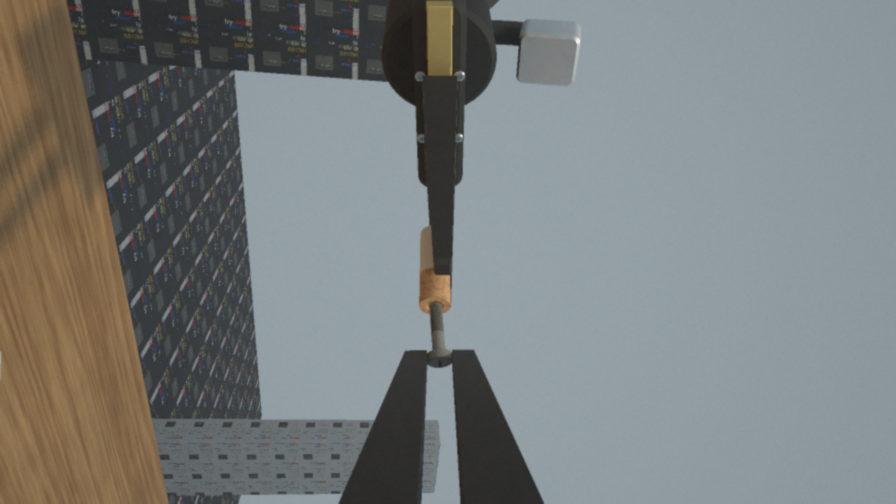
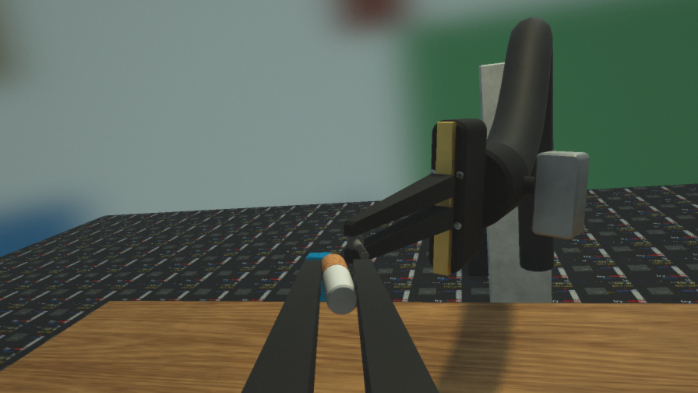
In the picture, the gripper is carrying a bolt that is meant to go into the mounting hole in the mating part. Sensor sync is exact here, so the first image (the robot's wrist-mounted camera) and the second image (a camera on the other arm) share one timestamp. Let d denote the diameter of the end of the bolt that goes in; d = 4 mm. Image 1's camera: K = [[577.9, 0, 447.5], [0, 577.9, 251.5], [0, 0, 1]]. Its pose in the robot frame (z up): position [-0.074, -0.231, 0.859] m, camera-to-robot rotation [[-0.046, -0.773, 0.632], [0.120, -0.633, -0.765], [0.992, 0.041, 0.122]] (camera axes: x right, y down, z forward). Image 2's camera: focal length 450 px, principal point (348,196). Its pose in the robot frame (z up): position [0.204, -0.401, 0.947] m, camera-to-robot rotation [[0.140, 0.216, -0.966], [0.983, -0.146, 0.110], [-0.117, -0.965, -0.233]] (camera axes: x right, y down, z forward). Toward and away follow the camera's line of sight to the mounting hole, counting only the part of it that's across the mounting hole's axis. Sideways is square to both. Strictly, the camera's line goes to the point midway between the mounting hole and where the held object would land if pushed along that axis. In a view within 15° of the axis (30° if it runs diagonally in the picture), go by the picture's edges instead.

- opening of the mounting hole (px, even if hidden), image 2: (332,266)
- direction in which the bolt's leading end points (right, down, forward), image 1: [-0.08, -0.82, 0.57]
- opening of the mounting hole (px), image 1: (434,306)
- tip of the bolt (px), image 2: (364,256)
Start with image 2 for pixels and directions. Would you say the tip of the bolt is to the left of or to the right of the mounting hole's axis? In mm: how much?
13.8 mm right
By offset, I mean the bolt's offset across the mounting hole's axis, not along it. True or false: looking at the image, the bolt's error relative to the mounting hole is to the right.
True
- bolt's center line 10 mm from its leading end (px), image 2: (359,247)
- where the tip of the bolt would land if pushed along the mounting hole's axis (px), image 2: (368,263)
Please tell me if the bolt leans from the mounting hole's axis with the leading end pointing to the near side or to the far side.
far side
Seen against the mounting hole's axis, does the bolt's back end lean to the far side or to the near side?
near side
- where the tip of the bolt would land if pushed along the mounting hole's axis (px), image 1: (435,280)
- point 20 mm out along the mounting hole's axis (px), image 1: (435,359)
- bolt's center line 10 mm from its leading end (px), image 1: (437,334)
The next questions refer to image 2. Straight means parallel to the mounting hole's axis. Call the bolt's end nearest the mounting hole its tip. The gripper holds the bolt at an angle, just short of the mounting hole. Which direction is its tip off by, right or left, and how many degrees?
Right, 3.0 degrees
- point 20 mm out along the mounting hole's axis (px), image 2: (328,251)
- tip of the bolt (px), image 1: (435,305)
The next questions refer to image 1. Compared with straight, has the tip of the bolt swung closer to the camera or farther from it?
closer
